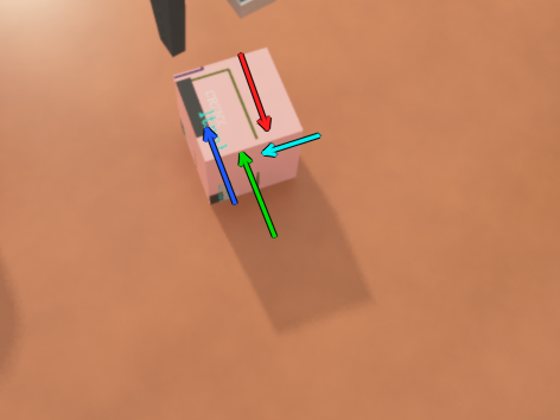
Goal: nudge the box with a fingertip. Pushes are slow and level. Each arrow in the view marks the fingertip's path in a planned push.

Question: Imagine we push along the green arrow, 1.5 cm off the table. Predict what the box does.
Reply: It slides along with almost no turn.
